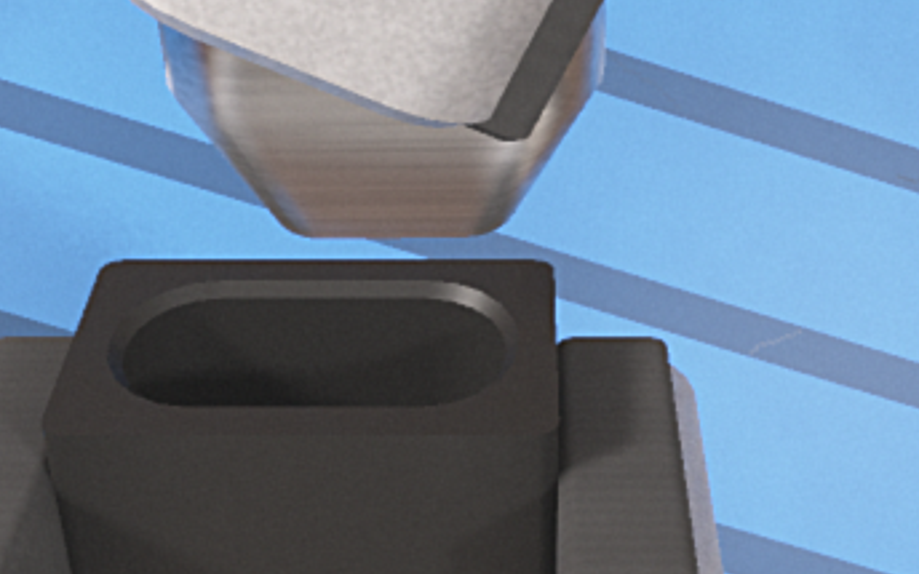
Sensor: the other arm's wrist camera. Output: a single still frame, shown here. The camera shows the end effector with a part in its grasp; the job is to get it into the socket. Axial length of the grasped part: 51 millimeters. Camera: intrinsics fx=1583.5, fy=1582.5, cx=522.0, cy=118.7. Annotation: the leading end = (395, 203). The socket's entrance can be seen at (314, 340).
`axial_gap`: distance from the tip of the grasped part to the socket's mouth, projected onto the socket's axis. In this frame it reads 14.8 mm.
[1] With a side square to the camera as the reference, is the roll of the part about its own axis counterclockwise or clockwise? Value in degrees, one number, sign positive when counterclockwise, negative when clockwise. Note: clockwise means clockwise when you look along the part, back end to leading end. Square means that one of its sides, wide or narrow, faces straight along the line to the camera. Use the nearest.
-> -5
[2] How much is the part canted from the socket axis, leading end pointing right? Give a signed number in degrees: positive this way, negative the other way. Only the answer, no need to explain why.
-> 1
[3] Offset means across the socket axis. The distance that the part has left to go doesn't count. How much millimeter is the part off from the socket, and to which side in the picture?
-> 7 mm to the right
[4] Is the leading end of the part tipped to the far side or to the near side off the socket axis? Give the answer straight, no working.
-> far side
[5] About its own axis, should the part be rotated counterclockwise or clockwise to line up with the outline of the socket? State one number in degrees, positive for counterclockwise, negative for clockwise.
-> -1
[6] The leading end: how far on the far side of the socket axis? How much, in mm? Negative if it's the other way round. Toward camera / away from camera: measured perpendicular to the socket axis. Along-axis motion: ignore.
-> -4
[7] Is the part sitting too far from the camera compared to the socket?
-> No
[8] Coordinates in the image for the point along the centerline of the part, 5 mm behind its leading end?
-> (392, 147)
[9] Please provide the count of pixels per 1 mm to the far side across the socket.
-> 8.2
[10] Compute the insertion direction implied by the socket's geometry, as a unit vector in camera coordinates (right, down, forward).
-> [0.00, 0.86, 0.51]
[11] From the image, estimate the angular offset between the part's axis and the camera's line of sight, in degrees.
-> 51
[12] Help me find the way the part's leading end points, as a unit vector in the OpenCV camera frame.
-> [0.00, 0.81, 0.59]
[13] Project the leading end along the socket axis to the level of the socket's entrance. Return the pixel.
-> (404, 367)
